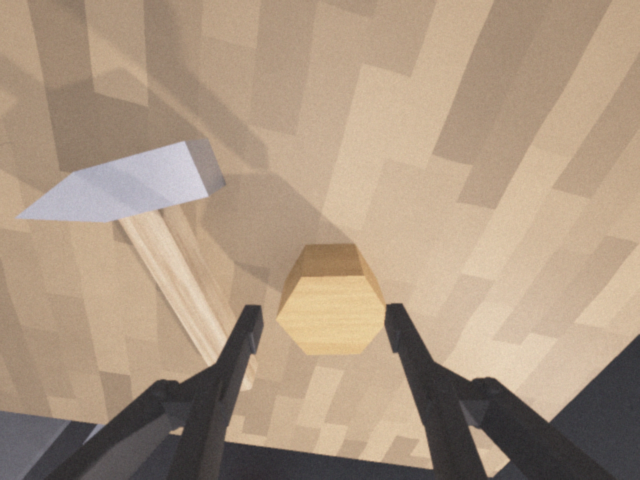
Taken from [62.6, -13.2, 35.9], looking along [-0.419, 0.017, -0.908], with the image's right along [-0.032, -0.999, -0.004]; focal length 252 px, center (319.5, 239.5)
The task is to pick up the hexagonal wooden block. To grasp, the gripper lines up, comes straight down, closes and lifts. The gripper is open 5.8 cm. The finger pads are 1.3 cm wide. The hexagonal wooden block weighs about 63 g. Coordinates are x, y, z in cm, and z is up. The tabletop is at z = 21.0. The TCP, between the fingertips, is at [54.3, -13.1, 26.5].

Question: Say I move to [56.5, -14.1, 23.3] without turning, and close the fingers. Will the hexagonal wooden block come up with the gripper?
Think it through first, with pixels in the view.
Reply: Open fingertips: [288, 245] and [393, 243]
Their height above the table: 2.3 cm
Way in: clear.
Between the pads: nothing. They close 0.4 cm to the side of it.
Answer: No.
